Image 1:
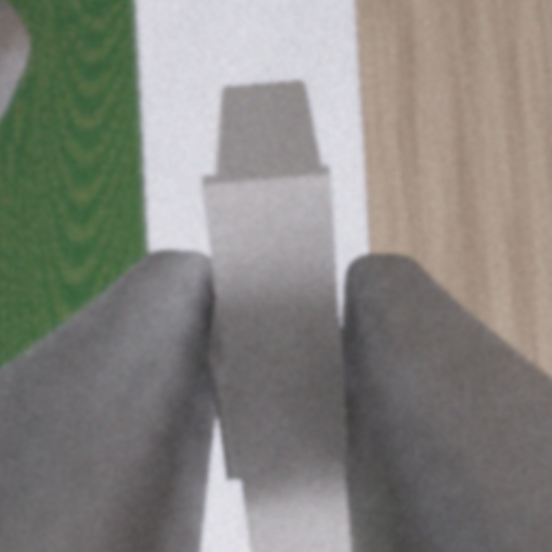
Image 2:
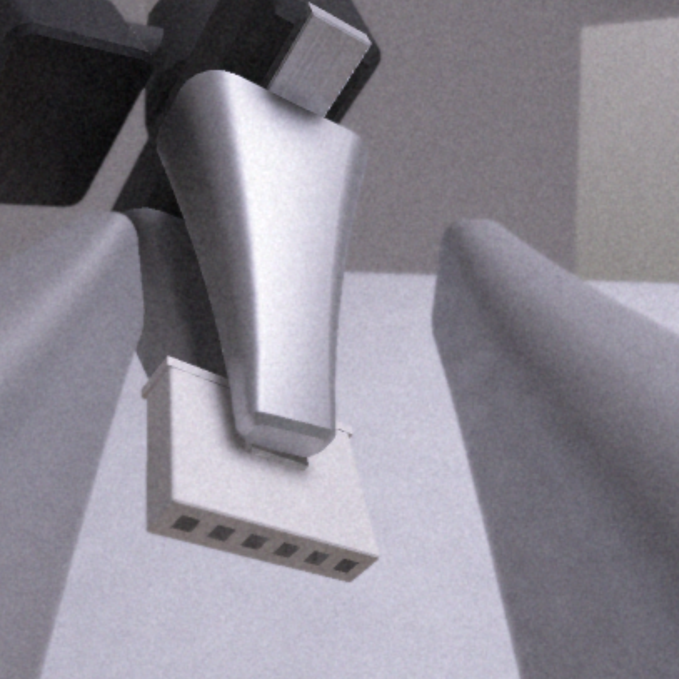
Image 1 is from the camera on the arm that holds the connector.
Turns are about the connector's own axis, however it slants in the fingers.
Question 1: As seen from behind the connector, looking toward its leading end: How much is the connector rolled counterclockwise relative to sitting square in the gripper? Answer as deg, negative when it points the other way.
6
